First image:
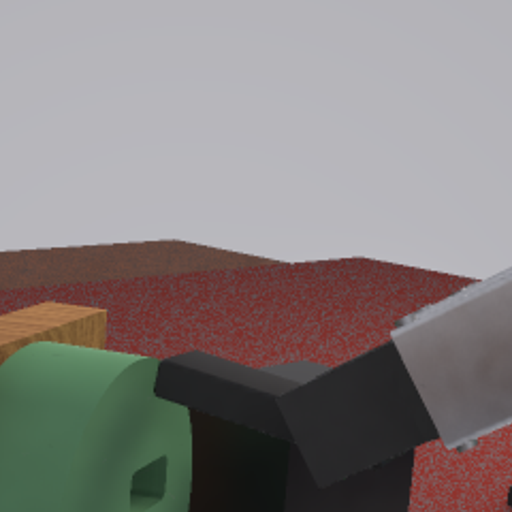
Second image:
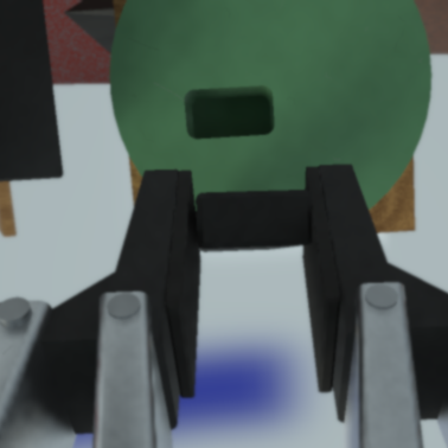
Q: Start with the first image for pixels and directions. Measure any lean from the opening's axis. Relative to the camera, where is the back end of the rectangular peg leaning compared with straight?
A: Toward the camera
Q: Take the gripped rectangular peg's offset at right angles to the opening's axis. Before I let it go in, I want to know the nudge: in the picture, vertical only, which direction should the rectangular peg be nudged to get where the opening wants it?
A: Down
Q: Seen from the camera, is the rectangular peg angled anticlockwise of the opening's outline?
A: No
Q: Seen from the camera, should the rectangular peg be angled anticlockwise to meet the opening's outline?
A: Yes
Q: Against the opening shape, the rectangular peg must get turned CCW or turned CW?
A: CCW
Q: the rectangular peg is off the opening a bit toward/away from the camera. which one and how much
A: toward, 8.4 mm
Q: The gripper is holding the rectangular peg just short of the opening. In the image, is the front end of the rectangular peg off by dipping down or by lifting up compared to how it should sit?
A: up
